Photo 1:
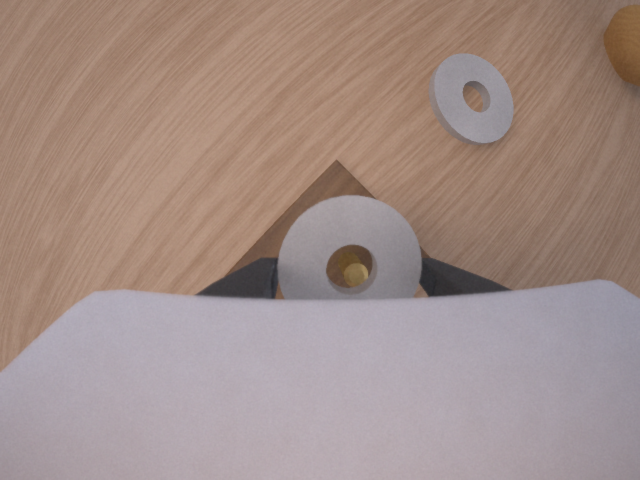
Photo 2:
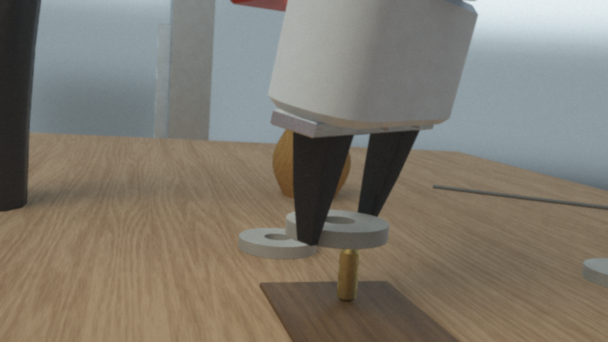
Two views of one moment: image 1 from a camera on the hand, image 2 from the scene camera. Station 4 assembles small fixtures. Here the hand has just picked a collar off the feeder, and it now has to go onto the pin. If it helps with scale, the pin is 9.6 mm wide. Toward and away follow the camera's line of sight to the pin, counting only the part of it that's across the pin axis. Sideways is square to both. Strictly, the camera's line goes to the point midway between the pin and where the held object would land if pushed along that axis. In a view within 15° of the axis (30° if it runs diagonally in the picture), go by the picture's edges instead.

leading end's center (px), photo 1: (348, 264)
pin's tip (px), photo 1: (356, 276)
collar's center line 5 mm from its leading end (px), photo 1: (350, 268)
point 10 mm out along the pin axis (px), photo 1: (361, 284)
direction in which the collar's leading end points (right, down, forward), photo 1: [-0.04, -0.12, 0.99]
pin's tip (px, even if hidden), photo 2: (350, 247)
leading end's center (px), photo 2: (336, 235)
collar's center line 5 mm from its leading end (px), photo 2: (337, 225)
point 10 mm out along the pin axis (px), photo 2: (351, 227)
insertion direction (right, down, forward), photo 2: [-0.07, 0.99, 0.13]
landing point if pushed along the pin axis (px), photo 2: (335, 246)
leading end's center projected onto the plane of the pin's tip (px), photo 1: (347, 261)
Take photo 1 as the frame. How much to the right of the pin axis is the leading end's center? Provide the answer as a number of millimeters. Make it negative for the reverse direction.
-0.3
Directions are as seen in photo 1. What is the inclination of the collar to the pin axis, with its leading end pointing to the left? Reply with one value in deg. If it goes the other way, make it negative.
0
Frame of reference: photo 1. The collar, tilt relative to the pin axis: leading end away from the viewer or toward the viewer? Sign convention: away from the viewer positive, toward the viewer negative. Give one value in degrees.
0
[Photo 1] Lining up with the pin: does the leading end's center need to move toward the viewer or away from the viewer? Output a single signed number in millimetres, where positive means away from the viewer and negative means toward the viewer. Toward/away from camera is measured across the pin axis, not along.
+7.2
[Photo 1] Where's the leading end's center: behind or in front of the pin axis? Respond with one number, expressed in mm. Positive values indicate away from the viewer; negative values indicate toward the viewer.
-7.2
